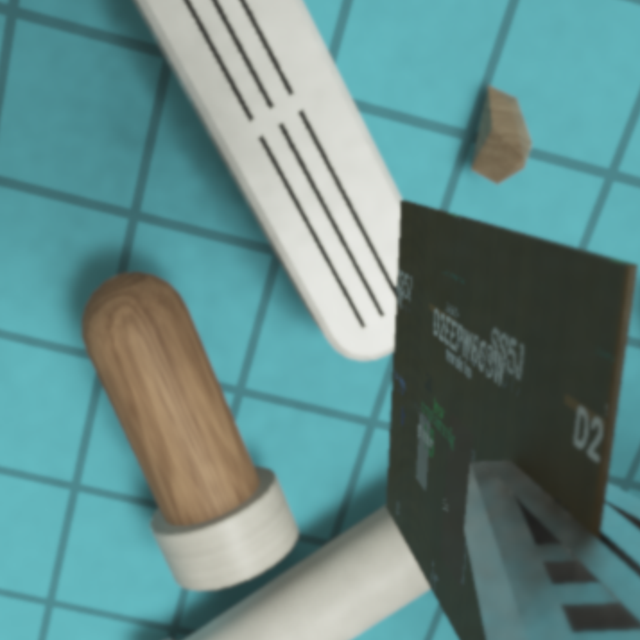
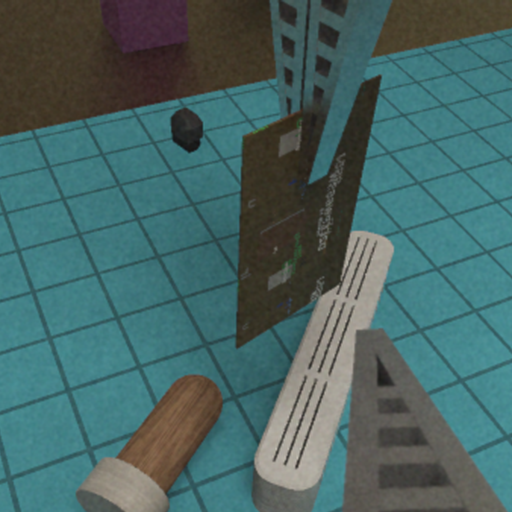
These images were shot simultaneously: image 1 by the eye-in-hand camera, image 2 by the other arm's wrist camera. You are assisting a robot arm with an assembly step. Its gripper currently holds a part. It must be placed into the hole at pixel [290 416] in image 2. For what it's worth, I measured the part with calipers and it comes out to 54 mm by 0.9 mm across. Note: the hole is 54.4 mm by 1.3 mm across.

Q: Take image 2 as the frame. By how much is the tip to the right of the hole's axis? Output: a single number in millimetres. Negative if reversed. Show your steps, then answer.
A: Tip at (290, 314), hole at (290, 416)
Gap along the axis ≈ 85.1 mm
Pushed straight in, it lands at (275, 433)
Its miss has a component of 12.6 px to the left
Scale that way ≈ 2.04 px/mm
Offset = 12.6 / 2.04 = 6.2 mm
Final answer: -6.2

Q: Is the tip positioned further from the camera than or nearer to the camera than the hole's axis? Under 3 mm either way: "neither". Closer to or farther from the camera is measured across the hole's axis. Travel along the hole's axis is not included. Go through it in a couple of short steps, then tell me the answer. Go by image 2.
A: Tip at (290, 314), hole at (290, 416)
Gap along the axis ≈ 85.1 mm
Pushed straight in, it lands at (275, 433)
Its miss has a component of 19.6 px nearer to the camera
Scale that way ≈ 1.71 px/mm
Offset = 19.6 / 1.71 = 11.5 mm
Final answer: Nearer

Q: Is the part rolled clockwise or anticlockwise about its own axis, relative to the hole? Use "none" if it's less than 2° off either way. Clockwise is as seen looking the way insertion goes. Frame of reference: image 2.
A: Clockwise

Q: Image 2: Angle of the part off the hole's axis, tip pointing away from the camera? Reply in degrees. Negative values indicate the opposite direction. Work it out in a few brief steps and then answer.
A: Tip at (290, 314)
50 mm back along its center line: (303, 208)
If it were straight, that would be at (302, 209)
The difference has a component of 1.3 px further from the camera
At about 1.97 px/mm, that's 1.3 / 1.97 = 0.7 mm
Its rear end leans asin(0.7 / 50) = 1° that way, so its tip points nearer to the camera
Final answer: -1

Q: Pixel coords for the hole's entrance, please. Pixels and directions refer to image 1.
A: (314, 235)

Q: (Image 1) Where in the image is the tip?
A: (394, 362)

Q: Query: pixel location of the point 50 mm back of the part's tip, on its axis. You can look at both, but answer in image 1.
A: (477, 449)

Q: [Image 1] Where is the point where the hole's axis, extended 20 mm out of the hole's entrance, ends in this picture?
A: (325, 244)

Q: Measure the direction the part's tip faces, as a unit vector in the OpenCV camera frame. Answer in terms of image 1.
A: [0.00, -0.37, 0.93]

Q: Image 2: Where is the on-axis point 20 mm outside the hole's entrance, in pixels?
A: (294, 392)

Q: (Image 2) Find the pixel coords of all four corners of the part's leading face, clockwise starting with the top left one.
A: (238, 346), (336, 284), (337, 286), (240, 347)

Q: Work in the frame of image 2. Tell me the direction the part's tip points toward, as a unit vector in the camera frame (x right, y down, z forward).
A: [-0.03, 0.63, 0.78]

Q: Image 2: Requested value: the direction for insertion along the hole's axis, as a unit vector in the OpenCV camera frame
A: [-0.03, 0.62, 0.79]

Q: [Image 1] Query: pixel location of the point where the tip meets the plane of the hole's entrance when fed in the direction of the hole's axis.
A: (324, 286)

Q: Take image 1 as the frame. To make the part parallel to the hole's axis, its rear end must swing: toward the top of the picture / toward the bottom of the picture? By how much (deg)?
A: Down, 1°
